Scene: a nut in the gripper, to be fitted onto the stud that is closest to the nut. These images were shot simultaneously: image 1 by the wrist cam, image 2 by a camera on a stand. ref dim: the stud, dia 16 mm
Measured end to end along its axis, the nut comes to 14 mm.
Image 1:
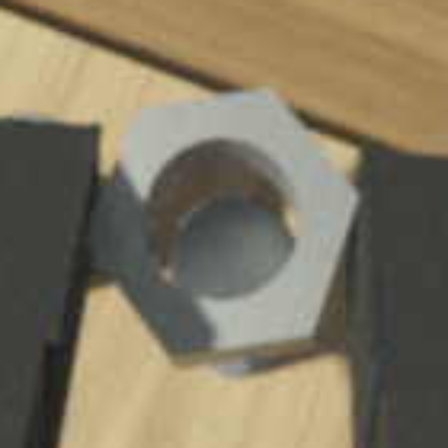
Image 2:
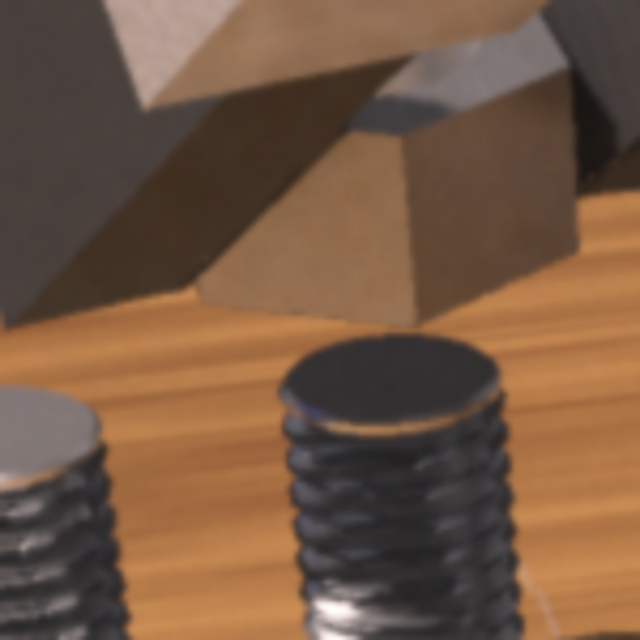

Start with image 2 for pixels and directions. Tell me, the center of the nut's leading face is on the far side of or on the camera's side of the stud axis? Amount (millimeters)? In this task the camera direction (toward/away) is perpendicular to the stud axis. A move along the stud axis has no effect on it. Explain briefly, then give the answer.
Image 2: leading end at (370, 233), stud at (390, 374)
Image 1: leading end at (226, 239), stud at (233, 258)
Let g be the gap along the axis, d the offset away from image 2's camera, and s the offset to the right in image 2
s ≈ -0.5 mm
In image 2 it looks 9.5 mm out along the axis: 0.92 g + 0.4 d = 9.5
In image 1 it looks 2.0 mm out along the axis: 0.22 g + 0.83 d - 0.51 s = 2.0
Solving: g = 10.6 mm, d = -0.7 mm
Answer: 0.7 mm to the camera's side
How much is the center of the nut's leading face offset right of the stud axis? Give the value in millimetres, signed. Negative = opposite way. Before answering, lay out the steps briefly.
Leading end at (370, 233), stud at (390, 374)
Gap along the axis ≈ 10.6 mm
Pushed straight on, it lands at (384, 378)
Its miss has a component of 6.6 px left
Scale that way ≈ 14.53 px/mm
Offset = 6.6 / 14.53 = 0.5 mm
Answer: -0.5
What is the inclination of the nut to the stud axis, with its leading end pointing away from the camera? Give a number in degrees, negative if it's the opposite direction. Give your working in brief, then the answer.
Leading end at (370, 233)
10 mm back along its center line: (357, 95)
If it were straight, that would be at (356, 91)
The difference has a component of 3.9 px towards the camera
At about 5.3 px/mm, that's 3.9 / 5.3 = 0.7 mm
Its back end leans asin(0.7 / 10) = 4° that way, so its leading end points away from the camera
Answer: 4
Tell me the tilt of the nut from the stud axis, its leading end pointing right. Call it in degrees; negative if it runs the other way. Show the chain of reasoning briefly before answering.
Leading end at (370, 233)
10 mm back along its center line: (357, 95)
If it were straight, that would be at (356, 91)
The difference has a component of 0.8 px right
At about 15.15 px/mm, that's 0.8 / 15.15 = 0.1 mm
Its back end leans asin(0.1 / 10) = 1° that way, so its leading end points left
Answer: -1
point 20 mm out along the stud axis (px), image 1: (232, 215)
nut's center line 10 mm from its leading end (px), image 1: (222, 223)
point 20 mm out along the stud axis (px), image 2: (364, 96)
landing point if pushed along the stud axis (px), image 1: (227, 260)
